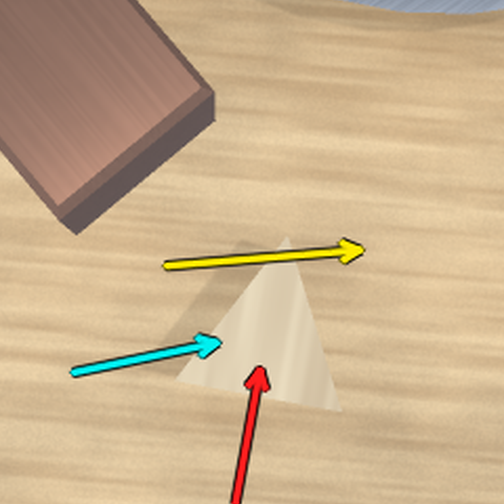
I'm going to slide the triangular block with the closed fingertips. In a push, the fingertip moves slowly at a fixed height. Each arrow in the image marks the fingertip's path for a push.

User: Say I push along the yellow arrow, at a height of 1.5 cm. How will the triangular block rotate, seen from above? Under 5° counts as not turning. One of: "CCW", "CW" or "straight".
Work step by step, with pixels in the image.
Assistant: The push goes from [166, 265] to [359, 250].
In the image, it goes mostly right.
The center of mass is at [264, 343].
The push's line passes above the center of mass.
Pushing right, above the center of mass, turns it clockwise.
Answer: CW
